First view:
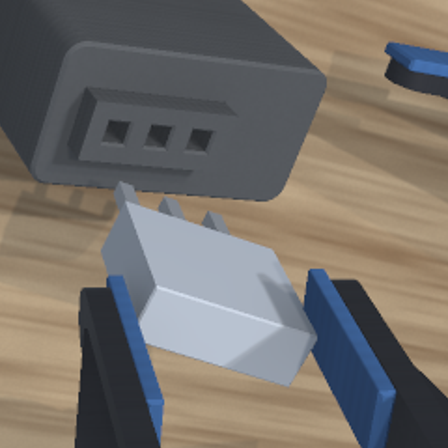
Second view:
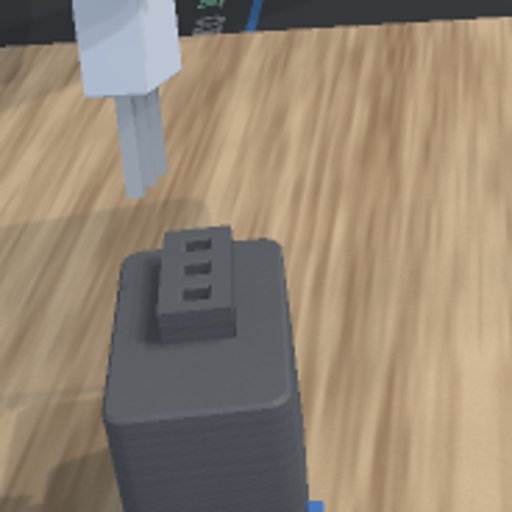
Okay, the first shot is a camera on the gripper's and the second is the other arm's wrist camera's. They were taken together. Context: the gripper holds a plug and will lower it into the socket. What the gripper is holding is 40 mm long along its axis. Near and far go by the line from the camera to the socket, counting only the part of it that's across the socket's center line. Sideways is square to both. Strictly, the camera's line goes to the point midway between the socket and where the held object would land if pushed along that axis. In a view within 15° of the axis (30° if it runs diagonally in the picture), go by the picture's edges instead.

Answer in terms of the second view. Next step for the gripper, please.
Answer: Swing the plug's rear end 3° to the left and 13° toward the viewer, pivoting on its tip. Roll it 7° anticlockwise, as seen from its rear end. Shift the plug 5 mm to the right and 3 mm toward the viewer. Then push it straight in.
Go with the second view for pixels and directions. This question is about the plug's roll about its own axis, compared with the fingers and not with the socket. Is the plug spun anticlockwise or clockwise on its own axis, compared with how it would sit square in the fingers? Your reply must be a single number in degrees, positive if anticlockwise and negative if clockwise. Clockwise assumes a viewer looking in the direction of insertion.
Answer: -21
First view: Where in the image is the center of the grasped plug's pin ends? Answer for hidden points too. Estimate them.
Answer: [167, 204]
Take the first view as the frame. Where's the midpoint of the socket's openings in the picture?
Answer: [159, 138]
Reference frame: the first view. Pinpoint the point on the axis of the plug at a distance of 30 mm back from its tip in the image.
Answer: [208, 301]
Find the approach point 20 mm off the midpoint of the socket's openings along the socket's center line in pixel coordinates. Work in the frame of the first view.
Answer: [209, 198]
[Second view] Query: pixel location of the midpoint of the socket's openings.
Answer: [195, 267]
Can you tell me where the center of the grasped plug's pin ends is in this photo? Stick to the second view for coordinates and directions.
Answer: [148, 184]
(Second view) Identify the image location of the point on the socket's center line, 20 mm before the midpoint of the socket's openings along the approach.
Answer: [175, 146]
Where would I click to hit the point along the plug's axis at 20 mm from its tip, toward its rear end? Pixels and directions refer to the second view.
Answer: [131, 47]
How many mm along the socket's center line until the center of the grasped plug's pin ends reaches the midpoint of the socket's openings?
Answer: 13 mm
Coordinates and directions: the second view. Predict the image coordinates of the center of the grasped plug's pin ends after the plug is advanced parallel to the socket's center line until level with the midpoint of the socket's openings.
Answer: [162, 263]
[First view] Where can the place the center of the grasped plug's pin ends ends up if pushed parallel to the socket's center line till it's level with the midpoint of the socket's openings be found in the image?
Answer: [136, 164]
